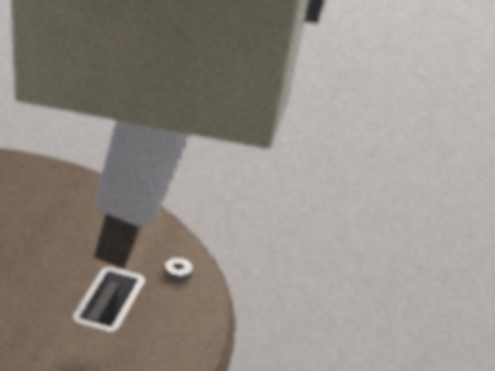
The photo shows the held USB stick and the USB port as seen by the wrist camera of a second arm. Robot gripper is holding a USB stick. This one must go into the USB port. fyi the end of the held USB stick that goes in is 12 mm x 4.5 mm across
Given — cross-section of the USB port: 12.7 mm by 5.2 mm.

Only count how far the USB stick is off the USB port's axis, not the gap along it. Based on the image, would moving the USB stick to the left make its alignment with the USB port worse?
No
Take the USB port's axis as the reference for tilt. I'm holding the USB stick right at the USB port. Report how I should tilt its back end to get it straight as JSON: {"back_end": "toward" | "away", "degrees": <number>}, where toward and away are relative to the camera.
{"back_end": "away", "degrees": 22}
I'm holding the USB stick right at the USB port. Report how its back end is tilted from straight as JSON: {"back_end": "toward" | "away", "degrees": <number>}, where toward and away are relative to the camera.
{"back_end": "toward", "degrees": 22}
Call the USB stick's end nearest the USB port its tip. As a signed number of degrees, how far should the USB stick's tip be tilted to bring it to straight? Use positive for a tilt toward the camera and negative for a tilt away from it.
+22°
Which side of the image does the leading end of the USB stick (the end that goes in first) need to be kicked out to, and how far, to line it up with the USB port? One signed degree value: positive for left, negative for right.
-7°
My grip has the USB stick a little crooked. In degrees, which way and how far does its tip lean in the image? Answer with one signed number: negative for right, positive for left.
7°
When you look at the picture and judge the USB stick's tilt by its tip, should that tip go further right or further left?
The tip should go further right.
